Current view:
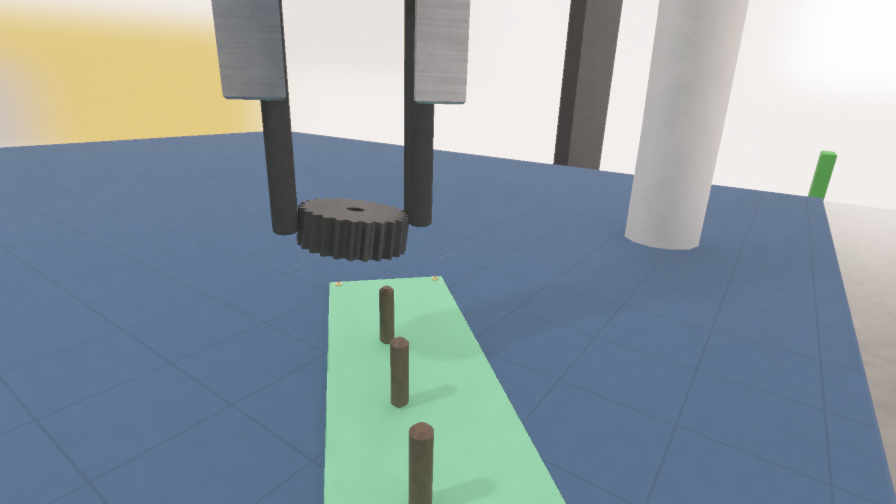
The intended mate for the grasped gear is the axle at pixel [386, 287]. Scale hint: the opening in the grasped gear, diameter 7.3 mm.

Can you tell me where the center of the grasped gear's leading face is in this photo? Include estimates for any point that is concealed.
(352, 244)
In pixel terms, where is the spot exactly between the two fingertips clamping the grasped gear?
(354, 225)
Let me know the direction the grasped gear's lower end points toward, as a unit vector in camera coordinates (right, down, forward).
[-0.14, 0.95, 0.27]
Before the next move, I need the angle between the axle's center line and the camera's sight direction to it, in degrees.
66.2 deg
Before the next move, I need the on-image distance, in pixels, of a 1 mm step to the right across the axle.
2.2
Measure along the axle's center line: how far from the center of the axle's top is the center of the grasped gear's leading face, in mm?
26.2 mm
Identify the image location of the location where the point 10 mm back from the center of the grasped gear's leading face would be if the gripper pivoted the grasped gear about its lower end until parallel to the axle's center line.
(351, 221)
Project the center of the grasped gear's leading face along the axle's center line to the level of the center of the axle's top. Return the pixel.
(354, 302)
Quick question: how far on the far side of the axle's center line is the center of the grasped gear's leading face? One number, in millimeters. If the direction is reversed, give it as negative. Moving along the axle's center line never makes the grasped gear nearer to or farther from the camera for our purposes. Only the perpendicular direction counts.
-14.7
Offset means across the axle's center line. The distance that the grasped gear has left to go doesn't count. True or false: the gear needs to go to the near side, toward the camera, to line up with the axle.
False
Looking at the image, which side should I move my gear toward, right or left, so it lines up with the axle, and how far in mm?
Right, 14.2 mm
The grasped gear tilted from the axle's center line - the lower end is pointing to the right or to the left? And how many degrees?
left, 6.7 deg
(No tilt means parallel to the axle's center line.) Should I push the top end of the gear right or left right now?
Left
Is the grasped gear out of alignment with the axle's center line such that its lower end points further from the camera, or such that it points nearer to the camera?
nearer
